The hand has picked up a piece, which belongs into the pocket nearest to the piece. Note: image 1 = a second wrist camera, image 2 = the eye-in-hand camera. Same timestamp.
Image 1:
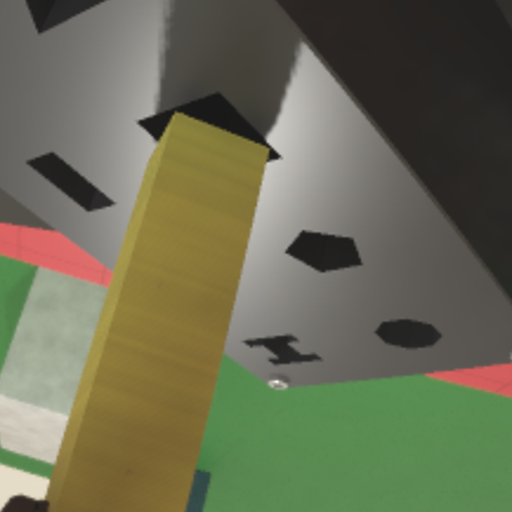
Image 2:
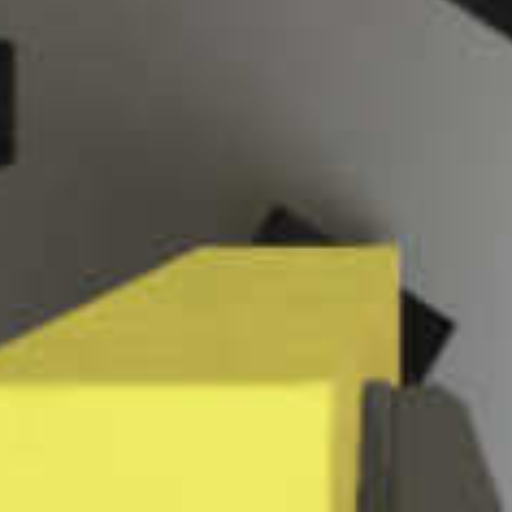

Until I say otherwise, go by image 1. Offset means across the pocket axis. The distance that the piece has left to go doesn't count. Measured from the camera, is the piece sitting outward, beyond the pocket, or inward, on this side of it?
Outward

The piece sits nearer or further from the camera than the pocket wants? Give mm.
Further, 1.0 mm.

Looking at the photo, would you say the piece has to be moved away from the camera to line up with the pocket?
No

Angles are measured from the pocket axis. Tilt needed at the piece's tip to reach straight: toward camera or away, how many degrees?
Away, 2°

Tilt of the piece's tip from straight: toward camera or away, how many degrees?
Toward, 2°

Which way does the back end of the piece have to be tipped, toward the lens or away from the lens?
Toward the lens

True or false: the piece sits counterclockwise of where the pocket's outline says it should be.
True.
